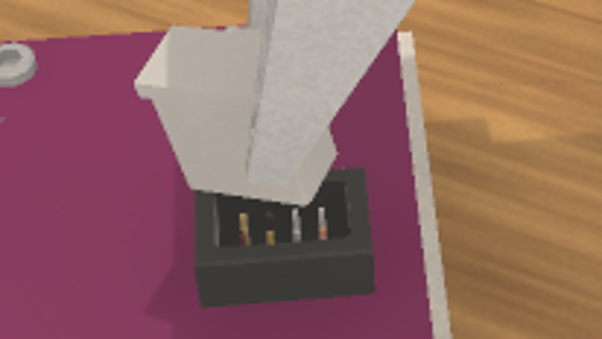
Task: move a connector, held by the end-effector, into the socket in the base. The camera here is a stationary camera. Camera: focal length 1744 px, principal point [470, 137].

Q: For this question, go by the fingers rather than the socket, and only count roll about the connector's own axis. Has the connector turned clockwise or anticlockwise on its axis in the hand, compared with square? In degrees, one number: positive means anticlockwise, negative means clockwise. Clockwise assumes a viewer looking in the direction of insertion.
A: -26
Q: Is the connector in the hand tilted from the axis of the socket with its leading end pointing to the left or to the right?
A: right
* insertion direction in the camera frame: [0.00, 0.70, 0.71]
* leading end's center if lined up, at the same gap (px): [275, 155]
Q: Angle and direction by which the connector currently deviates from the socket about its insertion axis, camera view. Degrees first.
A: 26° clockwise
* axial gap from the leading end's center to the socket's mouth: 9.6 mm
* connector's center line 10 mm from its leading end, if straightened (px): [256, 105]
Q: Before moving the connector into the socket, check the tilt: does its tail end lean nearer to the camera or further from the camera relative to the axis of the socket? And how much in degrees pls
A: further, 3°
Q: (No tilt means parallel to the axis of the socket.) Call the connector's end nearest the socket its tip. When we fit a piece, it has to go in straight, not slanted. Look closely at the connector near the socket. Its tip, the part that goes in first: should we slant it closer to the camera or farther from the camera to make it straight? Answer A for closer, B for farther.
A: B
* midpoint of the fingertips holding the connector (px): [263, 124]
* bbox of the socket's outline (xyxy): [213, 180, 351, 248]
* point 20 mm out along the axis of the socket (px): [267, 87]
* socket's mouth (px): [281, 213]
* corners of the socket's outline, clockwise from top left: [213, 190], [346, 180], [351, 237], [214, 248]
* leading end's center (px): [263, 170]
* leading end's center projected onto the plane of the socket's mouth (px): [270, 229]
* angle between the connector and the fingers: 28°
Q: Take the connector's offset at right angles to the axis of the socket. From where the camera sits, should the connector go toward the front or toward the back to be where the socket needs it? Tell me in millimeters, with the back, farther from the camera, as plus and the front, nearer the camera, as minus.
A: +2.2 mm
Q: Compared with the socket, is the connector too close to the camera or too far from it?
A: Too close
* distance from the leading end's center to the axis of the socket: 2.6 mm
